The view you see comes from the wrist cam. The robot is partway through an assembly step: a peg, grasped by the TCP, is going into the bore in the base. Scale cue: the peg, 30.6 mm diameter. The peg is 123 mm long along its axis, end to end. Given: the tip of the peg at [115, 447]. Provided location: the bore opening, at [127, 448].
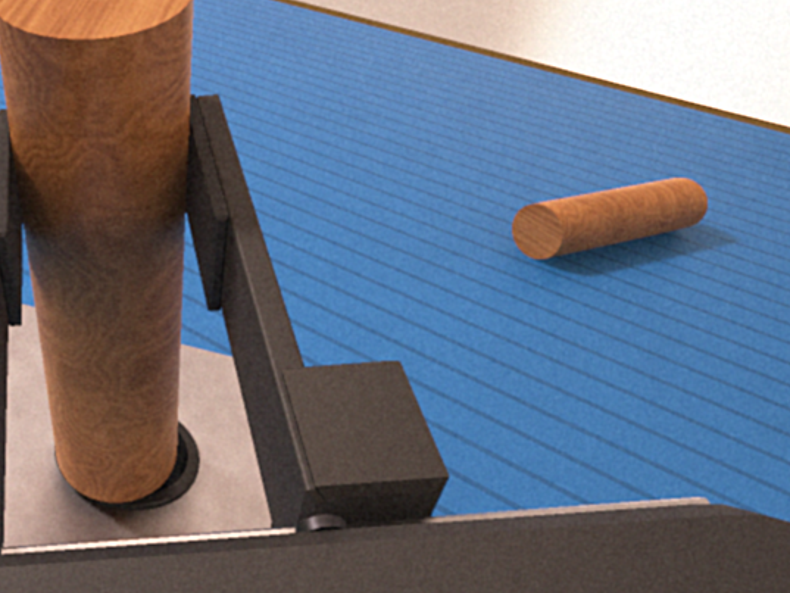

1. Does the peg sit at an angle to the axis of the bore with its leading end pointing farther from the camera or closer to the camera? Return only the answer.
farther
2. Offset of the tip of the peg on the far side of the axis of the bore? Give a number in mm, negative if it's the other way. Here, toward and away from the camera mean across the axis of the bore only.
-5.4
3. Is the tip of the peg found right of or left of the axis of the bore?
left
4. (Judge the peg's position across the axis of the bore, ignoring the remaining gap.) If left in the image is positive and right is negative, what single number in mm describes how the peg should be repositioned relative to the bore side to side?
-2.9 mm
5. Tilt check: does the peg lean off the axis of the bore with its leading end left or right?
right
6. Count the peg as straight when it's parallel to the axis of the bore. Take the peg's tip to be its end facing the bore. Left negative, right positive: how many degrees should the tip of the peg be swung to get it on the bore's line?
-6°
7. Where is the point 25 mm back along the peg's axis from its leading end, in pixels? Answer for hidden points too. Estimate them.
[112, 387]
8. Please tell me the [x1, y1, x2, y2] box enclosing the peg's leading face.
[56, 399, 176, 502]
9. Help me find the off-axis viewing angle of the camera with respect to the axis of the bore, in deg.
46
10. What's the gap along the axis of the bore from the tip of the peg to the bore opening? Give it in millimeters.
4.7 mm
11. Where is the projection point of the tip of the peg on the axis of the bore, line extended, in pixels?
[129, 434]
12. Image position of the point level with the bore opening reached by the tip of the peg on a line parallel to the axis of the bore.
[114, 461]
